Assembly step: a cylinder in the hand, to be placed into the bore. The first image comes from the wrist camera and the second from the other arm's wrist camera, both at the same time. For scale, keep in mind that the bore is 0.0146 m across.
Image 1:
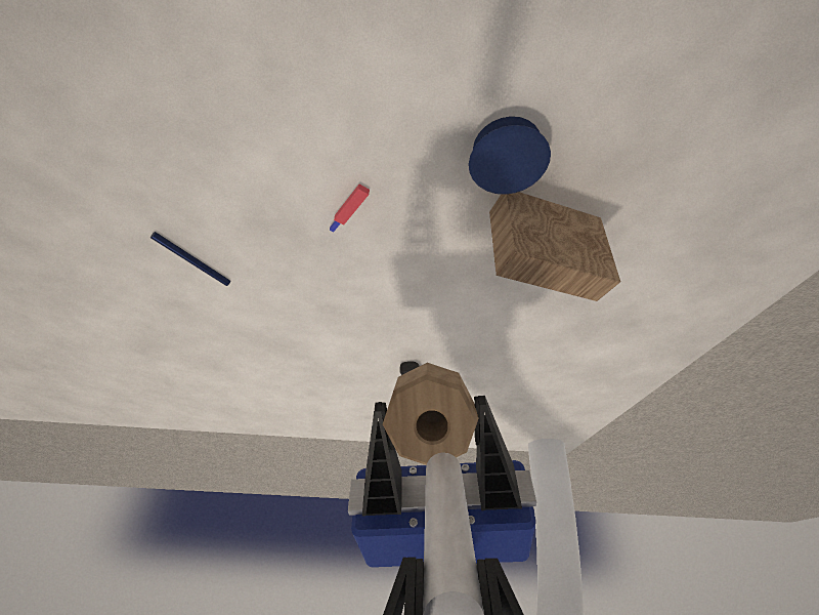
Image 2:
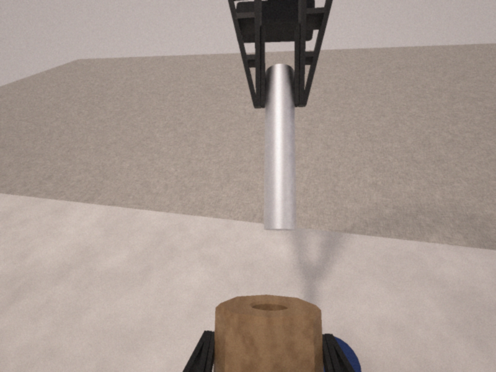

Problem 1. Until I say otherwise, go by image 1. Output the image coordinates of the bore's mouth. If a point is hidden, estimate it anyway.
(432,426)
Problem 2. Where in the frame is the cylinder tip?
(443,469)
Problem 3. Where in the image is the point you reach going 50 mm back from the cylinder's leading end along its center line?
(449,552)
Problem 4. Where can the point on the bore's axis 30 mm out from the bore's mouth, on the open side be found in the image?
(431,455)
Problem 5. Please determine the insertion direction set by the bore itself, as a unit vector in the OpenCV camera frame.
[0.06, -0.09, 0.99]
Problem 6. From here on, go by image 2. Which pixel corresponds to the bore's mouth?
(269,305)
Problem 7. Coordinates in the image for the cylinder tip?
(280,229)
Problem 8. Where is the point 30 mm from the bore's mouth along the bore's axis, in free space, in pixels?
(269,231)
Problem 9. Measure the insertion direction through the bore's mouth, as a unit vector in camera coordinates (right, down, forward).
[-0.01, 0.98, -0.20]
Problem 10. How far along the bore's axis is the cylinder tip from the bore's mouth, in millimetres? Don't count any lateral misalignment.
30.5 mm
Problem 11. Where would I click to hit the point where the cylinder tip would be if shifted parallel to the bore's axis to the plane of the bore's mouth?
(281,309)
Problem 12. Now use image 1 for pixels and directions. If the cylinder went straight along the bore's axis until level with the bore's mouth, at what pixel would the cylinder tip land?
(442,438)
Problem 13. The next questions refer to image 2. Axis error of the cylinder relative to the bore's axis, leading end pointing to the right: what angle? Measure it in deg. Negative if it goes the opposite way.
-1
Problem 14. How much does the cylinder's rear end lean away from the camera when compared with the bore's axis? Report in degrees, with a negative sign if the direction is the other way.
1
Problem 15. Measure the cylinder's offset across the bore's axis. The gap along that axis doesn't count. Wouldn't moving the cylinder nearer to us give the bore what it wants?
No
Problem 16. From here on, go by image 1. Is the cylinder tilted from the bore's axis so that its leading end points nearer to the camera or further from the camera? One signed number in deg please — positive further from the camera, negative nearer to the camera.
1
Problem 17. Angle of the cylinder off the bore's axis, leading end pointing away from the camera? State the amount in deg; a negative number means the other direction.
1
